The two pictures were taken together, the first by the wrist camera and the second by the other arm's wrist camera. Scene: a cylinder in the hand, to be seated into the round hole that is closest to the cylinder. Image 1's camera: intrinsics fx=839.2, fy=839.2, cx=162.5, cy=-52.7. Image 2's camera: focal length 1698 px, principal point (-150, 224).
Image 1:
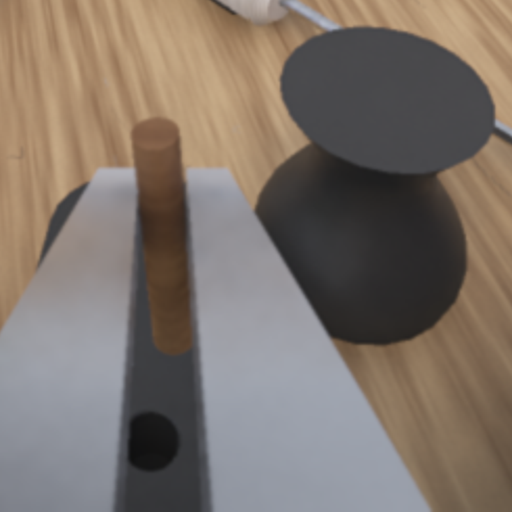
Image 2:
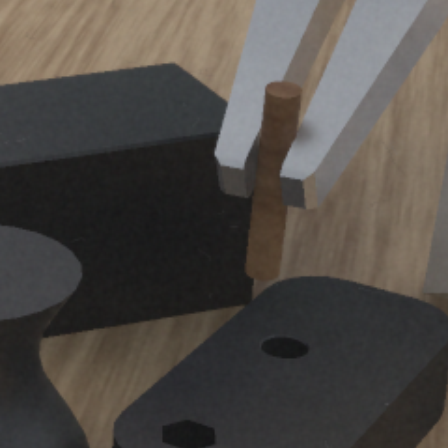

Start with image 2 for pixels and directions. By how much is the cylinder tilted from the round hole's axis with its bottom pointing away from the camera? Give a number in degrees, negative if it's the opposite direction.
+7
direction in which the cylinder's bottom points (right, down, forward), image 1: [0.07, 0.89, 0.46]
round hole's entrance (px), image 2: (284, 346)
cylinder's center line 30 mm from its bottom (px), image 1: (156, 142)
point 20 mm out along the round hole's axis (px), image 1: (149, 348)
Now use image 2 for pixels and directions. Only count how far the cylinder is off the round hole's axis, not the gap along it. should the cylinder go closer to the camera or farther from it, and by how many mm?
farther from the camera, 3.7 mm
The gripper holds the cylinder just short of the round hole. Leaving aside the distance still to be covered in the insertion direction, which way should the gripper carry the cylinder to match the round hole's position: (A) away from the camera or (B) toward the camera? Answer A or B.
A
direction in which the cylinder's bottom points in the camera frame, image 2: [0.03, 0.84, 0.53]
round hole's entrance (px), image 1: (150, 439)
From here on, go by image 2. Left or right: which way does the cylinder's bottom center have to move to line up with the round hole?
right
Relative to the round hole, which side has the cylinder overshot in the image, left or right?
Left
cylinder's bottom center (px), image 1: (174, 336)
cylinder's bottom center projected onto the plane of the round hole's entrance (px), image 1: (173, 401)
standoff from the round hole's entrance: 14.7 mm
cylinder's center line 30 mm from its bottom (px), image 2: (282, 96)
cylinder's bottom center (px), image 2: (262, 271)
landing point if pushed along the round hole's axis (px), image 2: (256, 355)
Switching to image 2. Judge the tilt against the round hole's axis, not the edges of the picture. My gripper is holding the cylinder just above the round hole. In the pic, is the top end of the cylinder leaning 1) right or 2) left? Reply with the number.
1
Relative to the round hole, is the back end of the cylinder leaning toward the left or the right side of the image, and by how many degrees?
Toward the right side, 2 degrees
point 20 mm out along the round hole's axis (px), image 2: (294, 231)
